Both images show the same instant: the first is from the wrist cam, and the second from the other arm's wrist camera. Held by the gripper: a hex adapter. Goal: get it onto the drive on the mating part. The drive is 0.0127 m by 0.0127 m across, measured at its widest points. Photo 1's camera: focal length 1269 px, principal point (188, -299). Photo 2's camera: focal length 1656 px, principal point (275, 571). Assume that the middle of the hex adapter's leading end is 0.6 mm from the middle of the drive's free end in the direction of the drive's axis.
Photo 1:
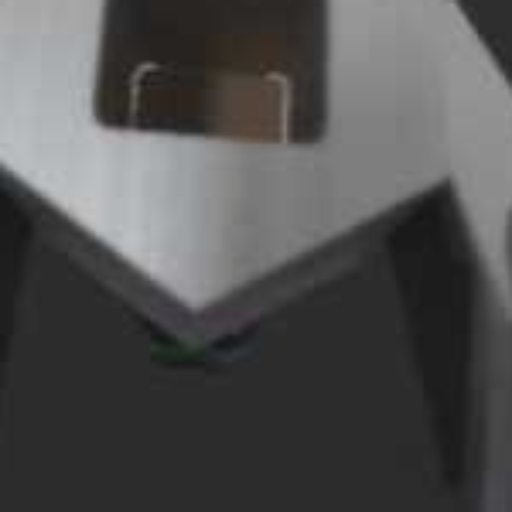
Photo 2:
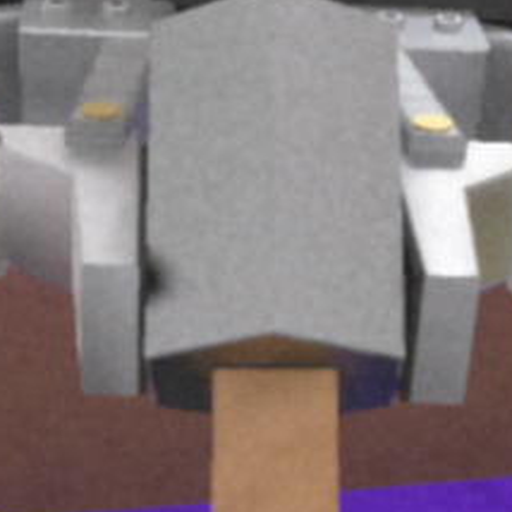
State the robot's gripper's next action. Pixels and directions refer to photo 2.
It's lined up and straight, so push it straight on.
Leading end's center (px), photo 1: (207, 148)
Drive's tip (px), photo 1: (206, 149)
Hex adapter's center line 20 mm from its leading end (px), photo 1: (210, 92)
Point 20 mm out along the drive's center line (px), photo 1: (209, 93)
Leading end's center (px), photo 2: (274, 384)
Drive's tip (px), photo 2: (275, 389)
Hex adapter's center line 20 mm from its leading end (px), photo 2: (274, 208)
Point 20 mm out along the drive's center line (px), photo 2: (275, 213)
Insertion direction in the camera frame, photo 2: [0.00, 0.98, -0.22]
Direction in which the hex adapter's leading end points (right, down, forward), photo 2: [0.00, 0.98, -0.22]
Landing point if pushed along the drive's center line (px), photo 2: (274, 389)
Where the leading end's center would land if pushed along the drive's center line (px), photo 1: (207, 150)
